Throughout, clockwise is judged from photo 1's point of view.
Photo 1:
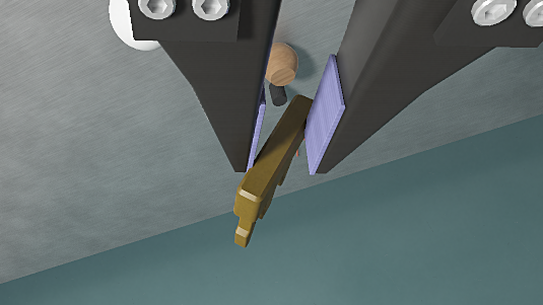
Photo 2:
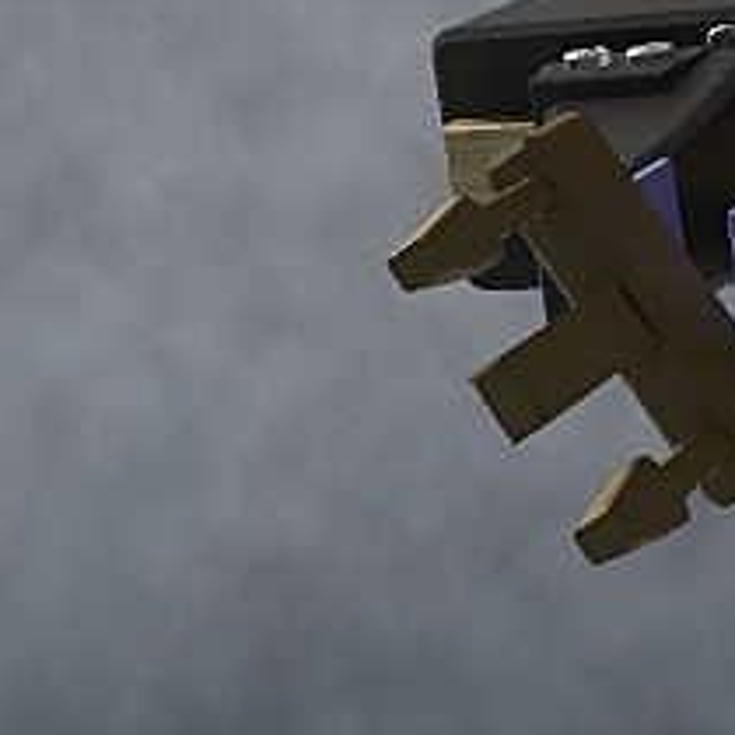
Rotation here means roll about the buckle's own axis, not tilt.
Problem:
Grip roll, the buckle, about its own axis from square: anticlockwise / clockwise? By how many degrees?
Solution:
30° clockwise

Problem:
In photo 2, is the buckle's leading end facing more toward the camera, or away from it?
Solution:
toward
